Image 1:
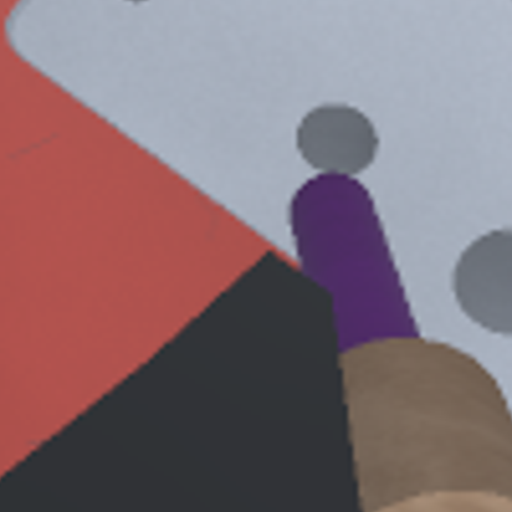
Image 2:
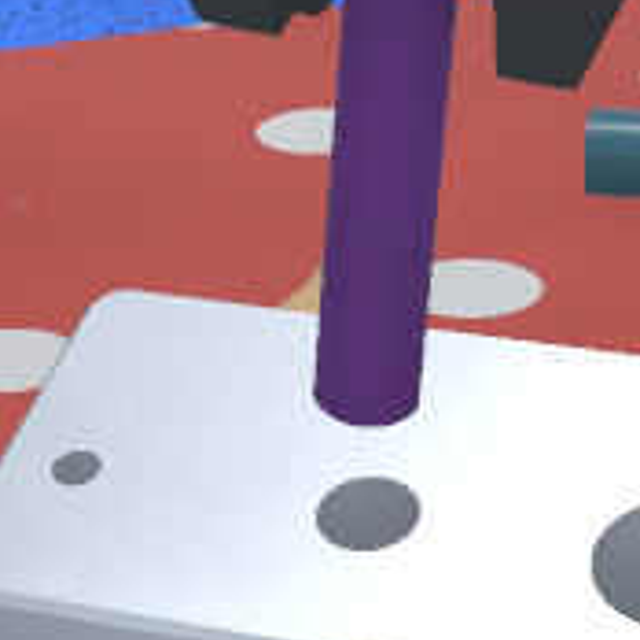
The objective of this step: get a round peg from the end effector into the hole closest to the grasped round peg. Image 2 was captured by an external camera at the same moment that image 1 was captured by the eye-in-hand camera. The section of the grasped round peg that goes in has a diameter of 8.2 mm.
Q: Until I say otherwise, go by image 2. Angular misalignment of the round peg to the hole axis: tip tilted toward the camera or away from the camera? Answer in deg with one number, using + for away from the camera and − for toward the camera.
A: -10
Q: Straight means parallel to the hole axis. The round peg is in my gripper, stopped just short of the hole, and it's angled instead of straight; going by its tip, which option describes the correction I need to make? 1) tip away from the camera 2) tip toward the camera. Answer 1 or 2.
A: 1
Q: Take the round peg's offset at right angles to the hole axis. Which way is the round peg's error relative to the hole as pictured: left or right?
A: Right
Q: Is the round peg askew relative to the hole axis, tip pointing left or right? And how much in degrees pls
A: left, 12°
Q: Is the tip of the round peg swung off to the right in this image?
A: No.
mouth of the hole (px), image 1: x=337, y=140
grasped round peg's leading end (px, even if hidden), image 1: x=330, y=209
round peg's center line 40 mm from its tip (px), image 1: x=396, y=439
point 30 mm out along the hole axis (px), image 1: x=293, y=308
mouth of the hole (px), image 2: x=368, y=513
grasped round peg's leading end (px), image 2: x=365, y=404
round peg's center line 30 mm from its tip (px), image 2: x=396, y=43
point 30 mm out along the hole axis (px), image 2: x=322, y=217
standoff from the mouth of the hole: 12.0 mm
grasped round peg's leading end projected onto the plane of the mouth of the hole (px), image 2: x=382, y=517
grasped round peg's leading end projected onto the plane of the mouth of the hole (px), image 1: x=345, y=149
